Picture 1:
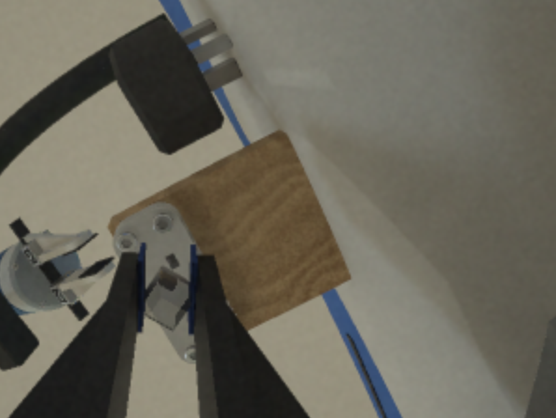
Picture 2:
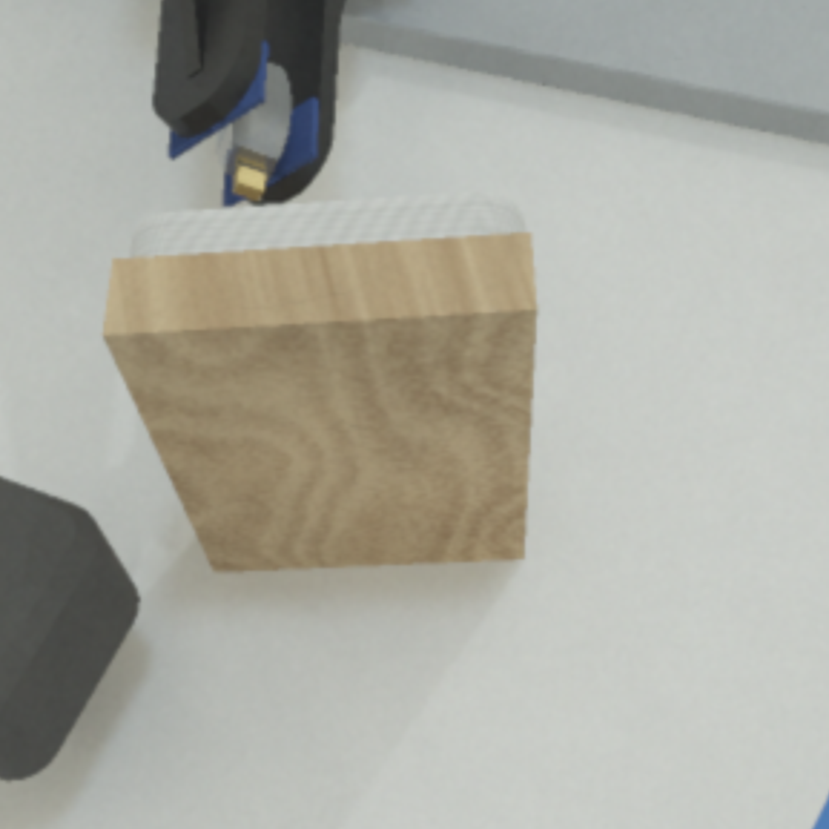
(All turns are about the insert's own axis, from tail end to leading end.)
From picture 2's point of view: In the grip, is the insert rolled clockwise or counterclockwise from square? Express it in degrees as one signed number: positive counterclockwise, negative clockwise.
30
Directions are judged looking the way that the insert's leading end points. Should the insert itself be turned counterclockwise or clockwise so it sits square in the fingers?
Counterclockwise
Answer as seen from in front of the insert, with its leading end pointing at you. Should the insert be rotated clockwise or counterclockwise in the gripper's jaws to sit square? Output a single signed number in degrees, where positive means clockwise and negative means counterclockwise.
30
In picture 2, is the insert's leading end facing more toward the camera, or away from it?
Toward
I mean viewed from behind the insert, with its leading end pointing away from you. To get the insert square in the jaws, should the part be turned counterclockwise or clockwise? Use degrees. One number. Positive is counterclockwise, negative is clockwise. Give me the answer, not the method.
30
